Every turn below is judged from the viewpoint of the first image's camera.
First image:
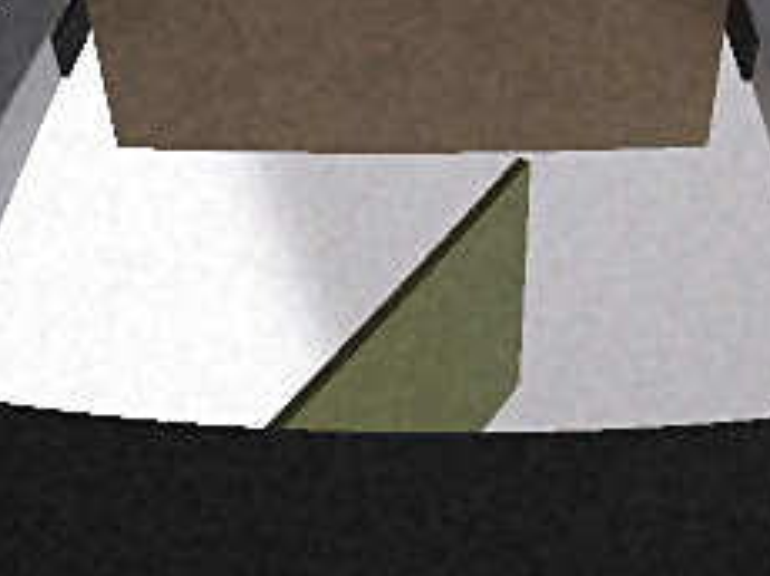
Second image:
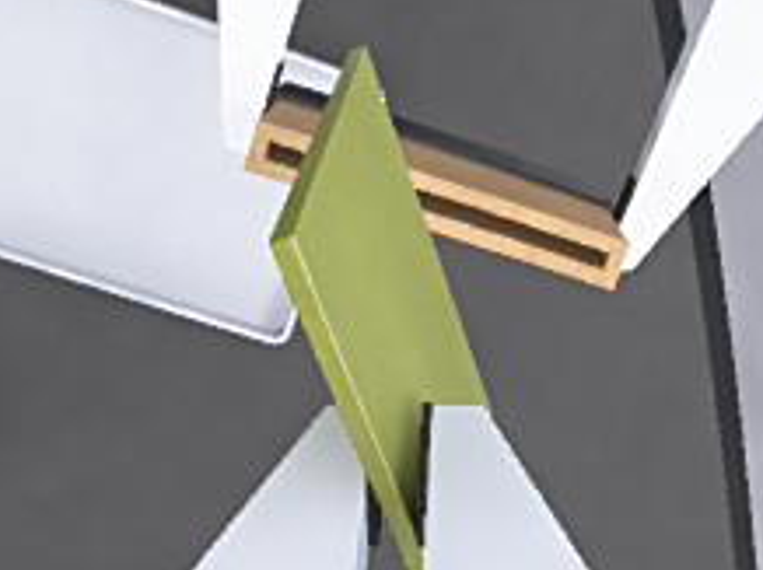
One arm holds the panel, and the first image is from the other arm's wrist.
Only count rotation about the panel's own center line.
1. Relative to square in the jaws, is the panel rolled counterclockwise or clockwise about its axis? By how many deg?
17° clockwise
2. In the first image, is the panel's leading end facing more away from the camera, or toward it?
toward
